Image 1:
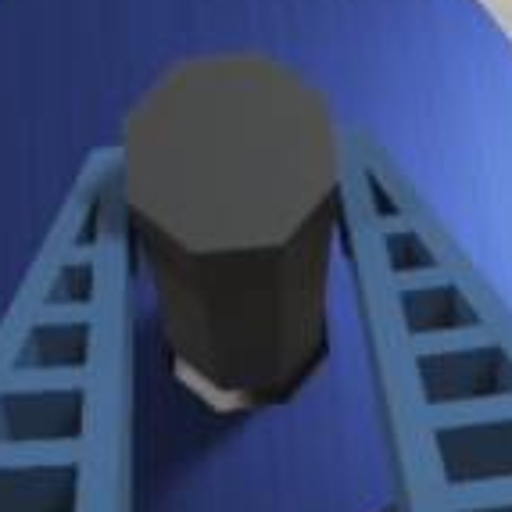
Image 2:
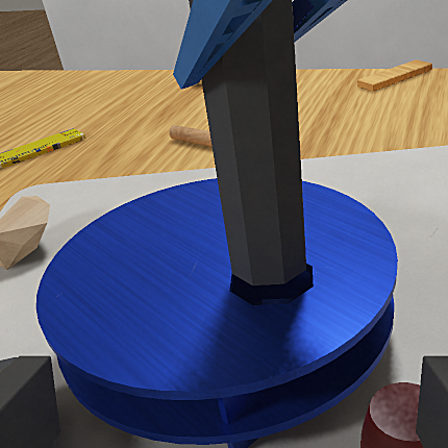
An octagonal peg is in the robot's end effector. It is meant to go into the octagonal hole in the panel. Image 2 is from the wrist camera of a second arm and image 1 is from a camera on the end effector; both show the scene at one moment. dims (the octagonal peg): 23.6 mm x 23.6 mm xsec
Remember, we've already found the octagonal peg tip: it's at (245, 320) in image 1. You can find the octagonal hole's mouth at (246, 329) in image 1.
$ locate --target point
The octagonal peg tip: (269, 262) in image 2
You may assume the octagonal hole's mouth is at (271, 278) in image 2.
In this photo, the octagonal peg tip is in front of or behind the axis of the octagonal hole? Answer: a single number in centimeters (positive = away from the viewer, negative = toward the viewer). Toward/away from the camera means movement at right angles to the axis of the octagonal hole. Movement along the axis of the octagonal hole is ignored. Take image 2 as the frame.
0.01
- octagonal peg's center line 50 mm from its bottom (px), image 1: (236, 232)
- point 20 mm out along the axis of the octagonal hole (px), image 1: (242, 301)
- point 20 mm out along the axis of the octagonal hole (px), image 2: (266, 226)
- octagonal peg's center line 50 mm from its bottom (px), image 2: (253, 108)
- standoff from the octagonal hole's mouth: 0.62 cm
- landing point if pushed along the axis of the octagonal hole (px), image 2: (271, 278)
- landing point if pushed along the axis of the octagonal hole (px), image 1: (245, 328)
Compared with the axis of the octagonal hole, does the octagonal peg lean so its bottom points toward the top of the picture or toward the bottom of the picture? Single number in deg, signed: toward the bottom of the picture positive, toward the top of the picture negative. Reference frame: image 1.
0
